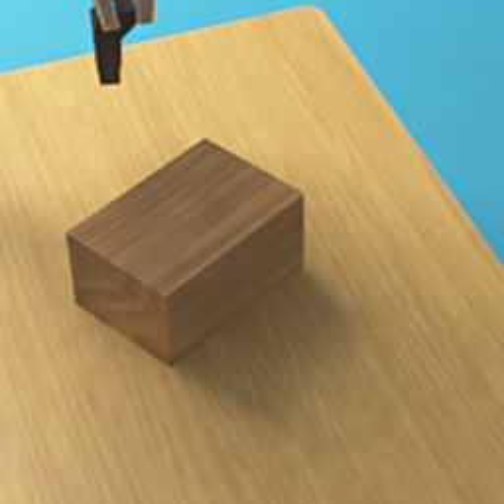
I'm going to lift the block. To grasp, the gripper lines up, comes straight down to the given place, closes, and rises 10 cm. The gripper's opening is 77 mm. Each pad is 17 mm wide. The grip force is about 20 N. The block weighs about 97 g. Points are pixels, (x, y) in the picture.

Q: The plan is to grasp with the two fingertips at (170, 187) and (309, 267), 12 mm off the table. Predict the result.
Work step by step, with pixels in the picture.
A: Way in: clear.
The fingers overlap it by 26 mm from their tips.
Width at the pads: 53 mm
Once gripped, the pads press on it head-on.
Weight: about 97 g
Center of mass: (188, 249), 29 mm horizontally from the middle of where it's gripped
The pads can hold that.
Answer: It's held firmly, and lifts cleanly.
